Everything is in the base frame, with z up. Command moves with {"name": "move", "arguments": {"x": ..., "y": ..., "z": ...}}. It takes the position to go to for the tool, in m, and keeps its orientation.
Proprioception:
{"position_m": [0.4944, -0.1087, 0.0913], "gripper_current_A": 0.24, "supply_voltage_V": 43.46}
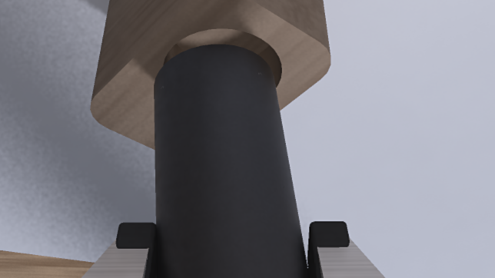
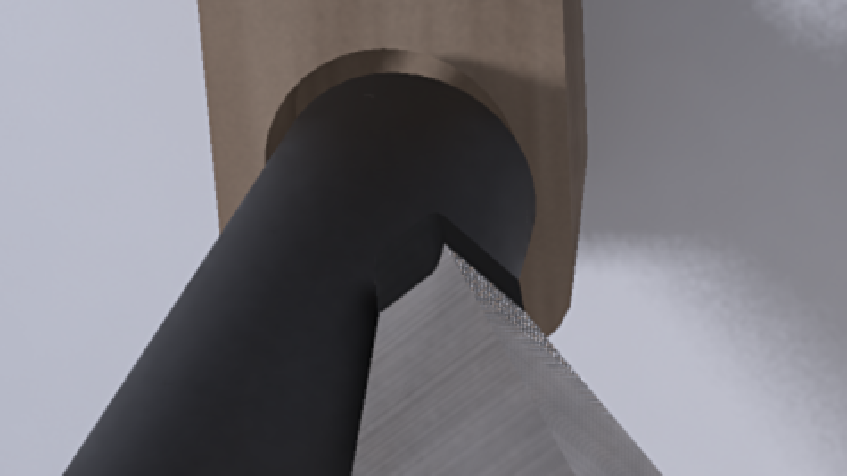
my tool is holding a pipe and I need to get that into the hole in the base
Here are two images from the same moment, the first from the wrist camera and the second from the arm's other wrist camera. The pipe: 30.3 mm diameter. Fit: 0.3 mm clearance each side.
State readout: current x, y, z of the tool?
[0.4944, -0.1087, 0.0913]
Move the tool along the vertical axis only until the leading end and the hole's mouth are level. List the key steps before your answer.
Now at [0.4944, -0.1087, 0.0913]
Move by [0.0000, 0.0000, -0.0068]
x: 0.4944 + 0.0000 = 0.4944
y: -0.1087 + 0.0000 = -0.1087
z: 0.0913 - 0.0068 = 0.0845
Answer: {"name": "move", "arguments": {"x": 0.4944, "y": -0.1087, "z": 0.0845}}
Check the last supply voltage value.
43.46 V
